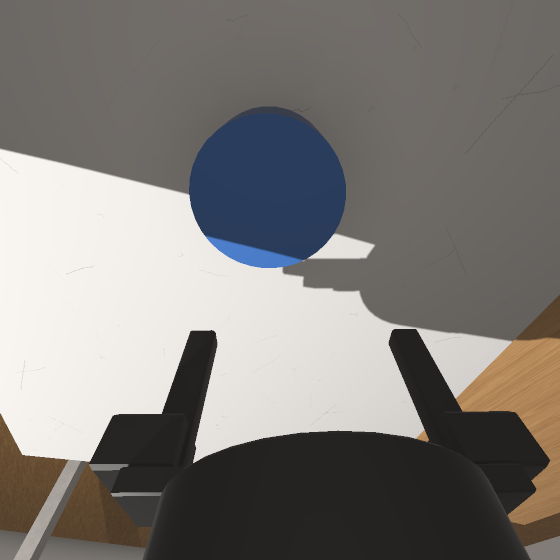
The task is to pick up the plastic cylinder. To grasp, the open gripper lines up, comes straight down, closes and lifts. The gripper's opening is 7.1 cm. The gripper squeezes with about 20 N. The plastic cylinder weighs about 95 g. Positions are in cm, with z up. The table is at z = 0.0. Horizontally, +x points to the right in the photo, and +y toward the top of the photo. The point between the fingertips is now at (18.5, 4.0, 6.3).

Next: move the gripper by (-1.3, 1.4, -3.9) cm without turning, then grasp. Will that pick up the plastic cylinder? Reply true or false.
false
